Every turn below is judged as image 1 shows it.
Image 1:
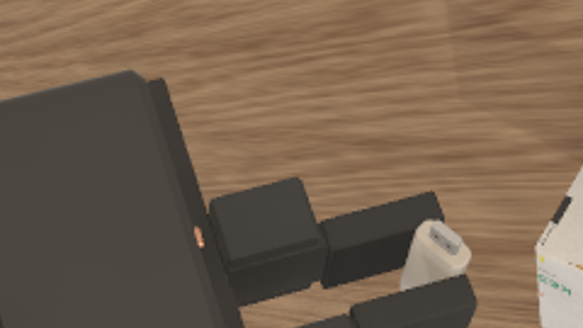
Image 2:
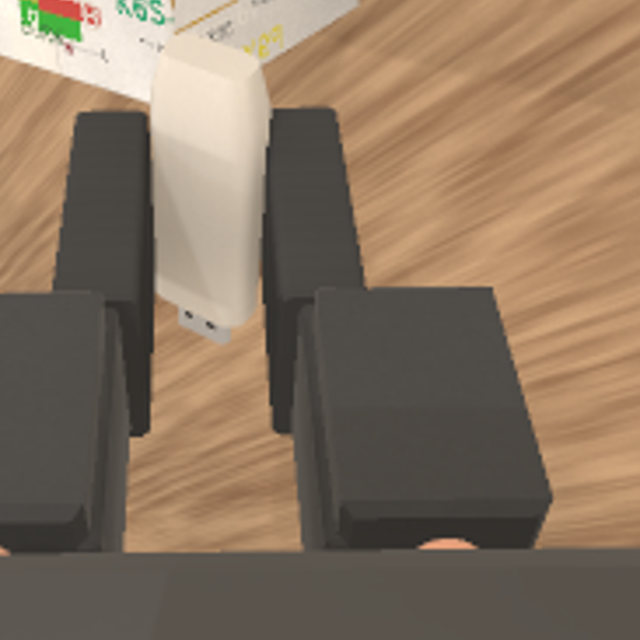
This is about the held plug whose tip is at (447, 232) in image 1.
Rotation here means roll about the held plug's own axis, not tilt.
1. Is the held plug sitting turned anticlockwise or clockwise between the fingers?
Anticlockwise
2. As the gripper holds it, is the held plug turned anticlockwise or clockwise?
Anticlockwise
